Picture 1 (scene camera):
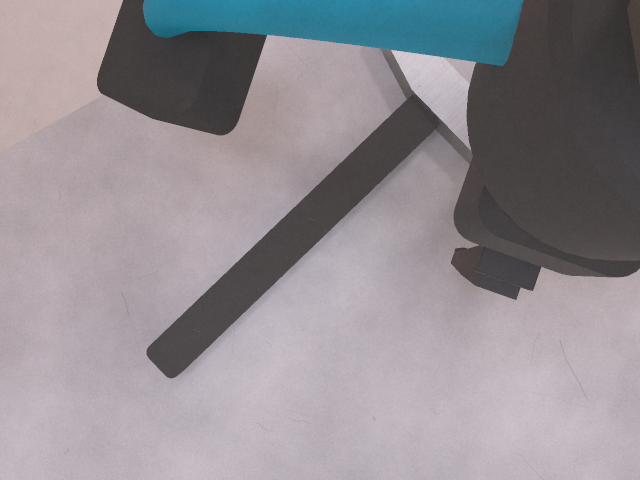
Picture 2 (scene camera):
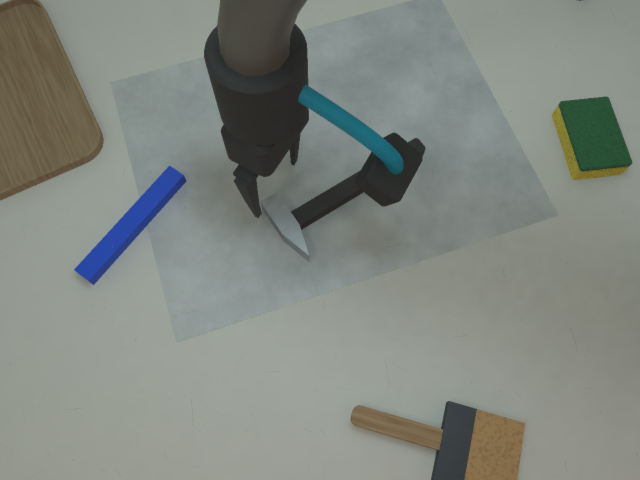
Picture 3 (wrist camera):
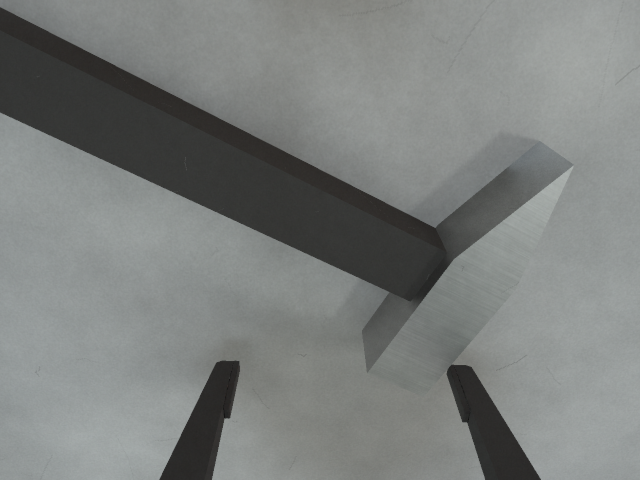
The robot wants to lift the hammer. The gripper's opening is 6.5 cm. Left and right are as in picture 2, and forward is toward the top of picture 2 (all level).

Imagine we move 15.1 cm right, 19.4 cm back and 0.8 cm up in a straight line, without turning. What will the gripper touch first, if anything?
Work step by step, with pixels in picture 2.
Path of the gripper's tip: (276, 188) to (434, 373)
Height above the table: 1.2 cm to 2.0 cm
After 4.6 cm, a finger hits the hammer at (319, 194).
Answer: The hammer
